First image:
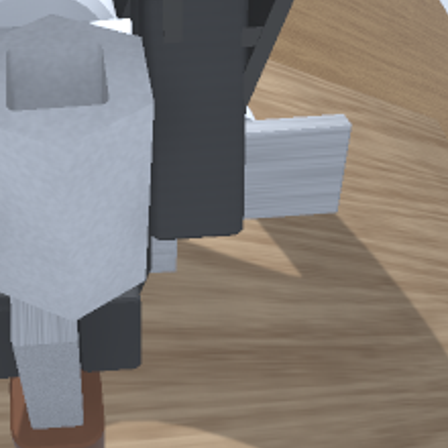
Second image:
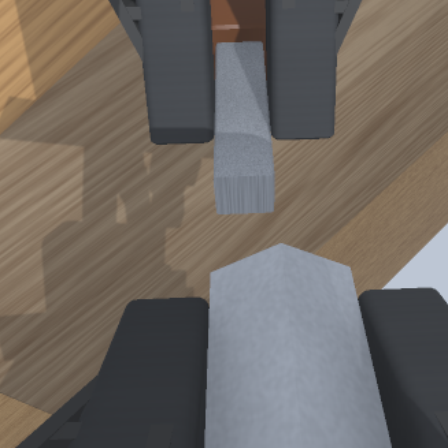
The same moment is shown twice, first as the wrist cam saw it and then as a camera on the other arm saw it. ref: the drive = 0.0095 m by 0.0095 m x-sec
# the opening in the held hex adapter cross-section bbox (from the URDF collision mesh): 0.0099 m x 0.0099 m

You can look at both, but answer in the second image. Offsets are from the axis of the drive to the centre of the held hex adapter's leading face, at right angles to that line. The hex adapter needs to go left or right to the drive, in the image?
Left
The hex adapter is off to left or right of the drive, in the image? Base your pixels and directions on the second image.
Right
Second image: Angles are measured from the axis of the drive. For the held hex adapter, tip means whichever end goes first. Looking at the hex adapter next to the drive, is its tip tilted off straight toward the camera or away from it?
Its tip is tilted off away from the camera.
